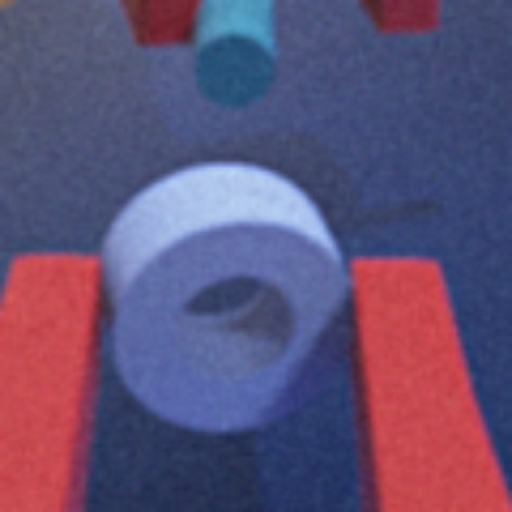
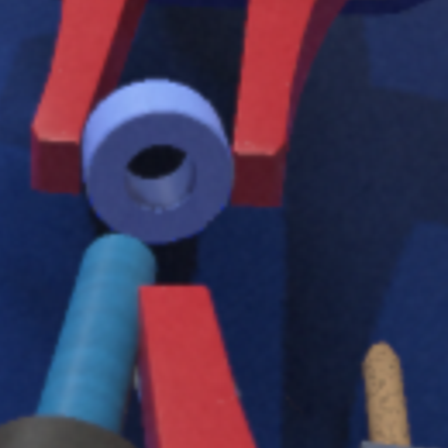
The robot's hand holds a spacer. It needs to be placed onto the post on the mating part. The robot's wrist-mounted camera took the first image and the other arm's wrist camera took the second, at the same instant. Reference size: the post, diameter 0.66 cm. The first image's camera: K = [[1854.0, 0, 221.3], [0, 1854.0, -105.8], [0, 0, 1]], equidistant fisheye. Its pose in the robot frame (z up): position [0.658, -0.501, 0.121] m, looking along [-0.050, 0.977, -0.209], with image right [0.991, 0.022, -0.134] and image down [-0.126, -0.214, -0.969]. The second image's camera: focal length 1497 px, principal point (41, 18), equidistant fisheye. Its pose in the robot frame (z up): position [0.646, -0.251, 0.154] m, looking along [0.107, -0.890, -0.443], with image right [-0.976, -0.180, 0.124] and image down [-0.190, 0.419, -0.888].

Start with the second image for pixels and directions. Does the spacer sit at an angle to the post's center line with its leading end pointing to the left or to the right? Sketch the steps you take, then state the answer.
Leading end at (160, 178)
10 mm back along its center line: (151, 139)
If it were straight, that would be at (168, 140)
The difference has a component of 17.0 px to the left
At about 8.92 px/mm, that's 17.0 / 8.92 = 1.9 mm
Its rear end leans asin(1.9 / 10) = 11° that way, so its leading end points to the right
So: right
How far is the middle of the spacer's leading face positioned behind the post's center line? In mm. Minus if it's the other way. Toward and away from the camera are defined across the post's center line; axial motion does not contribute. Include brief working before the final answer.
The second image: leading end at (160, 178), post at (119, 267)
The first image: leading end at (213, 268), post at (234, 70)
Let g be the gap along the axis, d the offset away from the second image's camera, and s the offset to the right in the second image
s ≈ 1.9 mm
In the second image it looks 10.2 mm out along the axis: 0.49 g - 0.87 d + 0.01 s = 10.2
In the first image it looks 13.4 mm out along the axis: 0.4 g + 0.9 d + 0.16 s = 13.4
Solving: g = 26.1 mm, d = 3.0 mm
So: +3.0
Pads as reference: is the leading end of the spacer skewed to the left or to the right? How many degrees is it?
11 degrees right
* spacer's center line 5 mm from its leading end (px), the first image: (227, 305)
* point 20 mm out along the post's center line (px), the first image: (233, 185)
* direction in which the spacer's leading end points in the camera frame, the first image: [-0.19, -0.31, 0.93]
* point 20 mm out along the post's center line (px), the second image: (142, 173)
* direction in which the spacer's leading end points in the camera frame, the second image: [0.03, 0.33, -0.94]
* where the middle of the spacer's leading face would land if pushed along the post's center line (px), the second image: (133, 299)
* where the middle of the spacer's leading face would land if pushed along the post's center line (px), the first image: (217, 107)
